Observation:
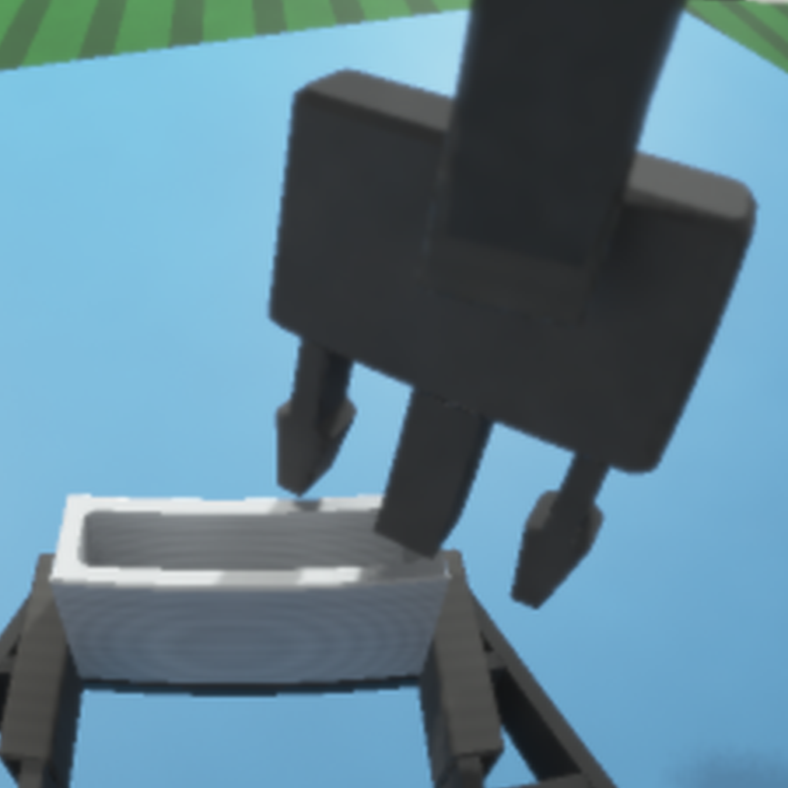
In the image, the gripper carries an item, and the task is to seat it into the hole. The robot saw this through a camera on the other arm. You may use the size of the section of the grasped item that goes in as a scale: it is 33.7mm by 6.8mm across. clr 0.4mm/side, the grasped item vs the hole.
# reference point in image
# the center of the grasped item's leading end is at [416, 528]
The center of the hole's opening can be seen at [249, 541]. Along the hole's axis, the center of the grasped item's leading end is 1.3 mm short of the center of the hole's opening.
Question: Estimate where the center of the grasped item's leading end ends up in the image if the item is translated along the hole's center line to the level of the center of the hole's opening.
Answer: [415, 535]
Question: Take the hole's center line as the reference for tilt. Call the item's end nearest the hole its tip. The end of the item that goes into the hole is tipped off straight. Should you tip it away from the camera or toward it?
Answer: away
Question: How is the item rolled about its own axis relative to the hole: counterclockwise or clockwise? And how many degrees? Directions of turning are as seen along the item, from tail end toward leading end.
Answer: 36 degrees clockwise
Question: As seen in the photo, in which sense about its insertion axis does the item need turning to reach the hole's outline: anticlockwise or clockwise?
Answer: anticlockwise
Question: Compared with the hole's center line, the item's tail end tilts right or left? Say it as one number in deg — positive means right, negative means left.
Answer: 5
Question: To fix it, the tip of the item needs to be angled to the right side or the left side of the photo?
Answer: It needs to be angled to the right side.
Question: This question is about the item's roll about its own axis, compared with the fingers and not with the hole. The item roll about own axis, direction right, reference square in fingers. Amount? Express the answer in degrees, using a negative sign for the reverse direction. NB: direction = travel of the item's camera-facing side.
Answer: -13
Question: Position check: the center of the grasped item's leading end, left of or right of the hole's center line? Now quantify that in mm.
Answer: 16.6 mm right
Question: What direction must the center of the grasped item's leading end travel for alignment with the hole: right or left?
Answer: left
